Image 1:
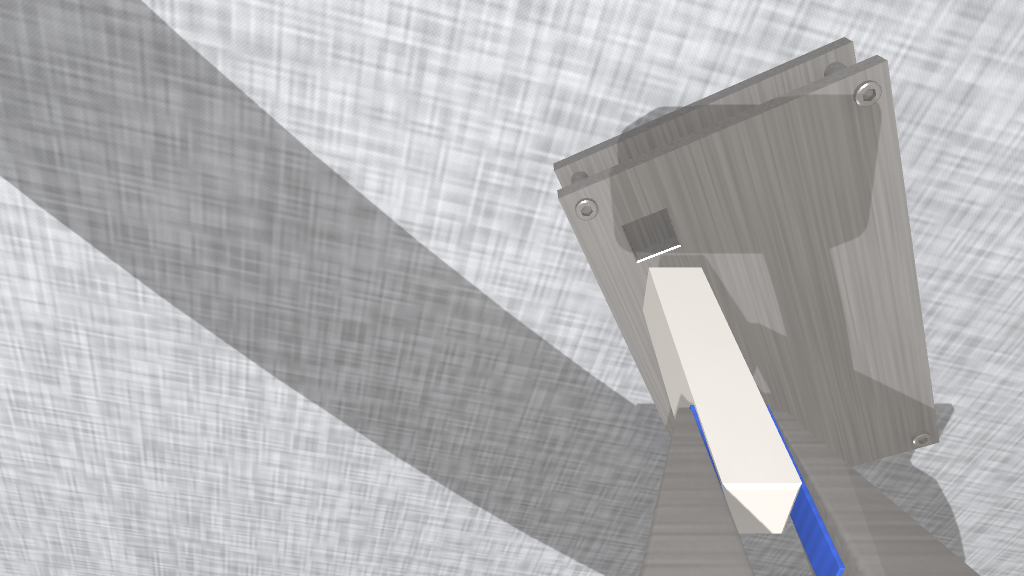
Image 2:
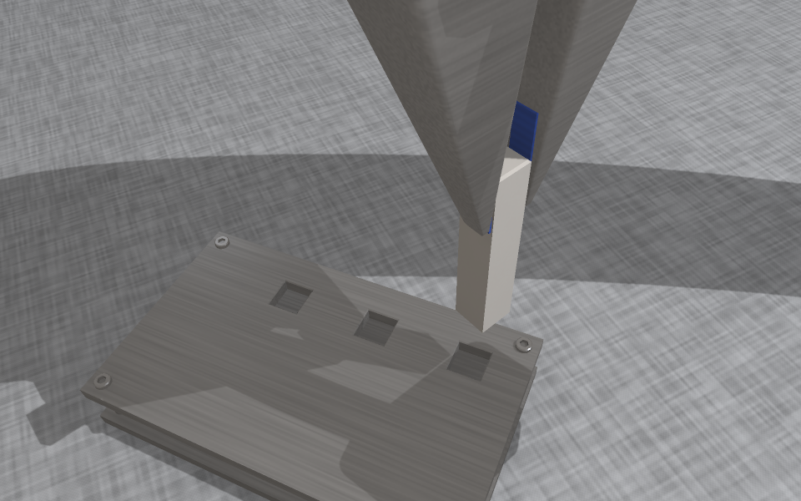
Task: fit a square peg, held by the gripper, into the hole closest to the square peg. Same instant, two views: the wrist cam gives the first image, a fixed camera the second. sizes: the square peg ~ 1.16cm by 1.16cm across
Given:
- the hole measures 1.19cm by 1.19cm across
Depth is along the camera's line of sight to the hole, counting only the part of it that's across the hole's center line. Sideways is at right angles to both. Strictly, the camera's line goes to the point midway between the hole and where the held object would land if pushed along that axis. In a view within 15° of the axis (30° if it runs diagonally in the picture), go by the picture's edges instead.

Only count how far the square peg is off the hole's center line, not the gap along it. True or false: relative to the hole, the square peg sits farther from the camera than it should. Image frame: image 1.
False
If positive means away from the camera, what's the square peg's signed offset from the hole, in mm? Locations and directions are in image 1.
-2.9 mm
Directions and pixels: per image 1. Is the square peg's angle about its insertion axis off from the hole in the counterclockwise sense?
No.
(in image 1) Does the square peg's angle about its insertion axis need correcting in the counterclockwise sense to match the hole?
Yes.
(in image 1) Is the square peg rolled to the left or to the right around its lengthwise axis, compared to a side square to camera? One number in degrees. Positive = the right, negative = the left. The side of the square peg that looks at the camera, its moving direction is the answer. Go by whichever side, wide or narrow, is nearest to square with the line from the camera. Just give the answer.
24
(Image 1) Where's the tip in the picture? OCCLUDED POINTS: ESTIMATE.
[670, 287]
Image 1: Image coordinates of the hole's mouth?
[651, 236]
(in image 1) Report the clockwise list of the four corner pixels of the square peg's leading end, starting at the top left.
[650, 268], [697, 268], [689, 306], [645, 306]
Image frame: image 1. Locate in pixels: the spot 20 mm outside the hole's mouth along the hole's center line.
[666, 276]
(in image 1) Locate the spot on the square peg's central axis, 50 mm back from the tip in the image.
[734, 457]
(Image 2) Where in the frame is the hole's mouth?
[469, 360]
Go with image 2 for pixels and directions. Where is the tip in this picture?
[482, 312]
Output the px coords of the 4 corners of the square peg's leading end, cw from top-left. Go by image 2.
[458, 311], [482, 293], [506, 313], [482, 331]
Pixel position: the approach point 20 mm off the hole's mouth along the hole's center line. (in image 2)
[472, 325]
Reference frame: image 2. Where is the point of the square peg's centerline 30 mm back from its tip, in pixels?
[488, 245]
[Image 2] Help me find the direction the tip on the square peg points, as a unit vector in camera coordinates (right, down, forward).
[0.04, 0.67, 0.74]
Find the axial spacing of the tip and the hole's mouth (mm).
28.7 mm
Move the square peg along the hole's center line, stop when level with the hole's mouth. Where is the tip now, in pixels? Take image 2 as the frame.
[477, 363]
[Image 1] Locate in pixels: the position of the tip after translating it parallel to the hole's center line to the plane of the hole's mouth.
[648, 227]
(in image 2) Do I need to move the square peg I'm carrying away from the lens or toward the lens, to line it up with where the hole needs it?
I need to move it away from the lens.
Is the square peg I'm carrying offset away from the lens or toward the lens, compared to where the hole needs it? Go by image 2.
It's offset toward the lens.
